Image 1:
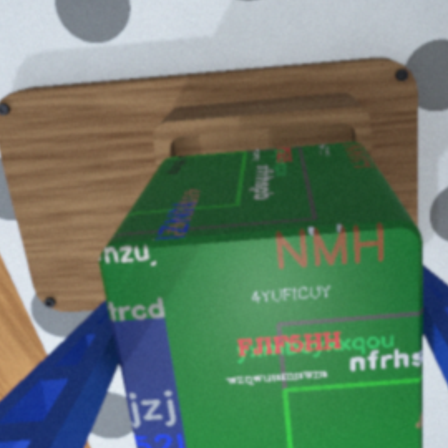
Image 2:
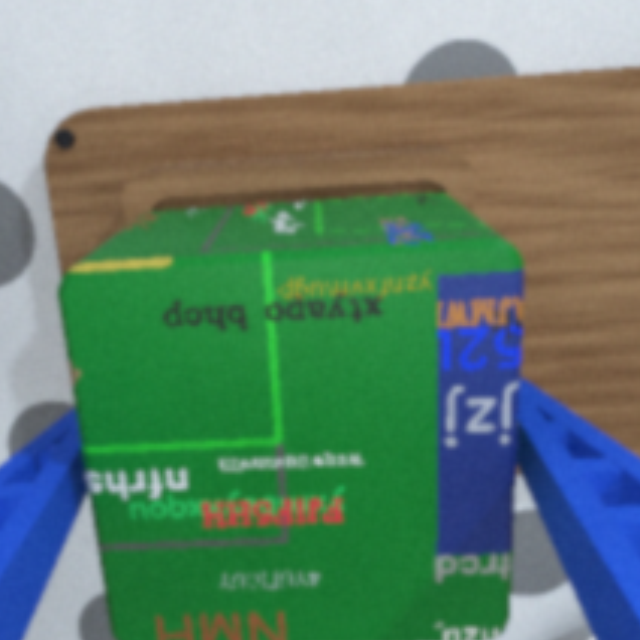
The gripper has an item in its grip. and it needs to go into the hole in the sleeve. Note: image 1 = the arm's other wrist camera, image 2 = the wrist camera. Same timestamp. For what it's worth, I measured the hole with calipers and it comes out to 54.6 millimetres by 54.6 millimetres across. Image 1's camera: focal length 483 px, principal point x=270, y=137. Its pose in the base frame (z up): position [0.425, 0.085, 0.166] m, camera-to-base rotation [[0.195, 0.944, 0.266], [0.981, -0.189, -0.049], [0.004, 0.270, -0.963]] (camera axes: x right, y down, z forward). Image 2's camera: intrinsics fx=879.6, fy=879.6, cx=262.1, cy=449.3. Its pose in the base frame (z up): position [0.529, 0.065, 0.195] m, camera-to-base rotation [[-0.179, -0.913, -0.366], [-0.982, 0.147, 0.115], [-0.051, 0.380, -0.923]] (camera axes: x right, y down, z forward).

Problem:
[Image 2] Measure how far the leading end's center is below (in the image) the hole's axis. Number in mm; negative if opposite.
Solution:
-0.1
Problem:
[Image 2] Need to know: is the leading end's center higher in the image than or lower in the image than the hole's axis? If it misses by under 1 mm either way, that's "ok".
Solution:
ok
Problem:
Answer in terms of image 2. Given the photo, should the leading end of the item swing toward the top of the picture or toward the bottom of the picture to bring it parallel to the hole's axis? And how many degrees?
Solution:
0°
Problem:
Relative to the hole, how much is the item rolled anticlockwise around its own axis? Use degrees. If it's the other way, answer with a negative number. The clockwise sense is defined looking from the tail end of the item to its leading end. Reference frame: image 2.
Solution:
0
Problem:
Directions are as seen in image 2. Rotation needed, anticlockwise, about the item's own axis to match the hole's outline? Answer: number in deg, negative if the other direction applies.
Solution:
0
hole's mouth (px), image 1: x=269, y=215
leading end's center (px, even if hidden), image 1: x=270, y=242
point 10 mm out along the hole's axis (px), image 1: x=269, y=230
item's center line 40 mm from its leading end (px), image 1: x=271, y=342
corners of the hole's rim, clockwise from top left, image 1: x=167, y=137, x=355, y=121, x=361, y=287, x=191, y=300
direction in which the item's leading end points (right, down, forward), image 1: [0.00, -0.27, 0.96]
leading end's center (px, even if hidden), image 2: x=301, y=360
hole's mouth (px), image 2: x=303, y=336
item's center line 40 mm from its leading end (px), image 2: x=298, y=447
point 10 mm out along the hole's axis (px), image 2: x=303, y=350
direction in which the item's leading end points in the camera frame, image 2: [0.05, -0.38, 0.92]
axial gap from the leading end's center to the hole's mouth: 16.9 mm
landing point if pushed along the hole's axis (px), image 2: x=302, y=335
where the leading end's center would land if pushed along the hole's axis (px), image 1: x=270, y=216
